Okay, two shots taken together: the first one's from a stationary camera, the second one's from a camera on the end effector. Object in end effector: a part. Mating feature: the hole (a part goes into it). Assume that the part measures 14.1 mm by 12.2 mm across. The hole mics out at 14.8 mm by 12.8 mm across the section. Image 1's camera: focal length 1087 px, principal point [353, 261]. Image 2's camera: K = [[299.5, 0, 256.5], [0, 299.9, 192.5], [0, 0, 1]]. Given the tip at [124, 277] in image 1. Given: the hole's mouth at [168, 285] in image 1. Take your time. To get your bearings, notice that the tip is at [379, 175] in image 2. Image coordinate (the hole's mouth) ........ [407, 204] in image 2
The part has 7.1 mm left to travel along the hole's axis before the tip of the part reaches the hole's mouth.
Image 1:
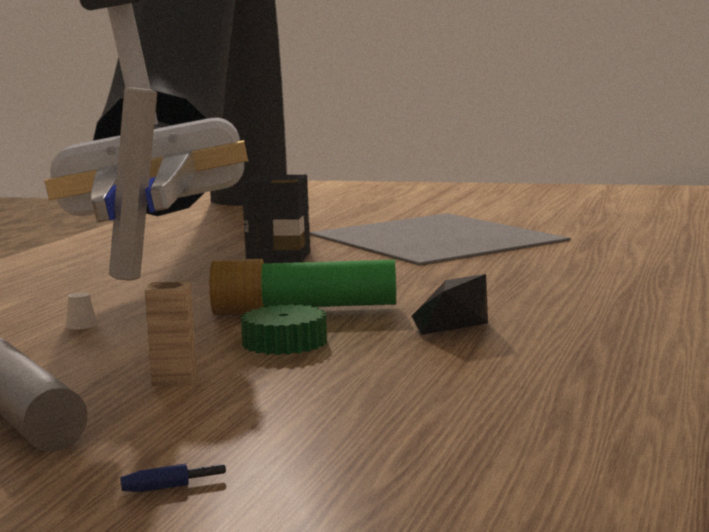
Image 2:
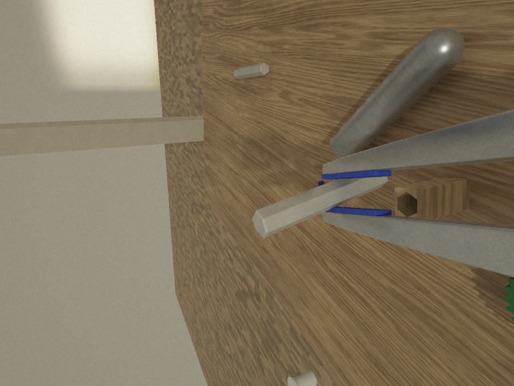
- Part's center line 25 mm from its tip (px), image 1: [129, 223]
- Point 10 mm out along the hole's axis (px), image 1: [166, 264]
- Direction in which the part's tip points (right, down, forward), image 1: [-0.12, 0.98, 0.17]
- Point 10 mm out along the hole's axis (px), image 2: [395, 207]
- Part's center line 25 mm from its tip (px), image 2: [349, 187]
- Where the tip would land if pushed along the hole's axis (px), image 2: [387, 174]
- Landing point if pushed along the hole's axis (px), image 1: [125, 293]

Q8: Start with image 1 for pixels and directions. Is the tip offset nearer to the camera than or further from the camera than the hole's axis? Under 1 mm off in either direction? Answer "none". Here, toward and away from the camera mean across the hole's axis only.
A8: Nearer

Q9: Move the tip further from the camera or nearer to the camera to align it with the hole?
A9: Further

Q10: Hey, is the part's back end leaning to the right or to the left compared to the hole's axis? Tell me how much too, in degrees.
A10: 9° right

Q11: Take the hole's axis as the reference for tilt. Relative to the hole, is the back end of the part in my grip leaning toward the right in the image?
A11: Yes

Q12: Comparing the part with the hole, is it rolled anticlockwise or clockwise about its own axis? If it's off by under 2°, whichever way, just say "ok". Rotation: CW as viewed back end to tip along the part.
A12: Anticlockwise

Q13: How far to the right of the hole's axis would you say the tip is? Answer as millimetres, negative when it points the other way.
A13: -19.3

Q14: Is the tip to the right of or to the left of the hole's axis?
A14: Left

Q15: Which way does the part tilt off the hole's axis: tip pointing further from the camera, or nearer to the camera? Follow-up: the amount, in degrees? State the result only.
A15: 0°

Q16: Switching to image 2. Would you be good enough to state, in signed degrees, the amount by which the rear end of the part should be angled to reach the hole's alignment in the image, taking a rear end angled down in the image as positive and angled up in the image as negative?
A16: -9°

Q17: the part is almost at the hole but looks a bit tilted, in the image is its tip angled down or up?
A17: its tip is angled up.
